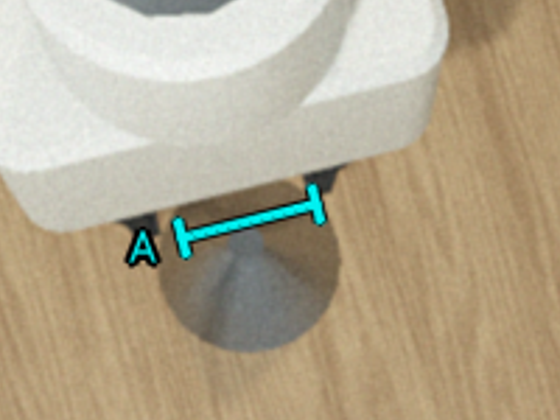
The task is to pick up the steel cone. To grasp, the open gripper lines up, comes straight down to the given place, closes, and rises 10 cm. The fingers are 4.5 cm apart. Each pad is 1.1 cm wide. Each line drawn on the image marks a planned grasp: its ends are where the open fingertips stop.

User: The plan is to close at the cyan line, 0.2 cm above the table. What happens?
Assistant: A finger hits the steel cone on the way in.
